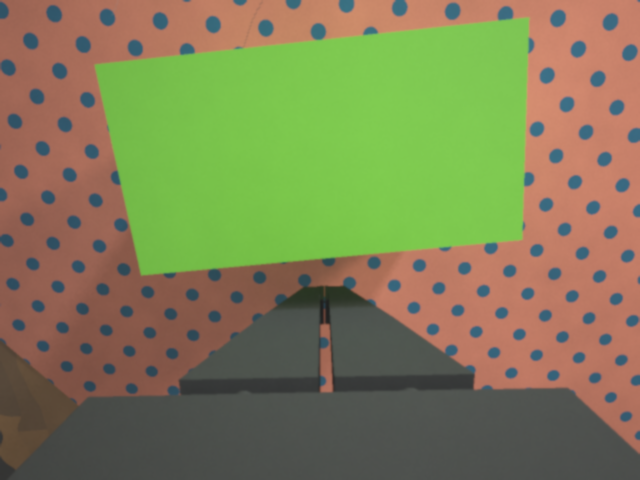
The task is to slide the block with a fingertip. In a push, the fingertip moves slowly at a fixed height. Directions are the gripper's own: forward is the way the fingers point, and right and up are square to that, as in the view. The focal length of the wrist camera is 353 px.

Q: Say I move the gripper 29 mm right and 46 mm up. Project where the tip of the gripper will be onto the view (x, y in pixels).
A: [393, 186]

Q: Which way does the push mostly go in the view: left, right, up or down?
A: up

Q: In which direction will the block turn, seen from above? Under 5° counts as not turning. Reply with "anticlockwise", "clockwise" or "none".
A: anticlockwise

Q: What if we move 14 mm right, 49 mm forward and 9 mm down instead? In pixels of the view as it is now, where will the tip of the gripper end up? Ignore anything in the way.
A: [348, 279]

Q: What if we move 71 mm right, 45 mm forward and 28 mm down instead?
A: [449, 310]
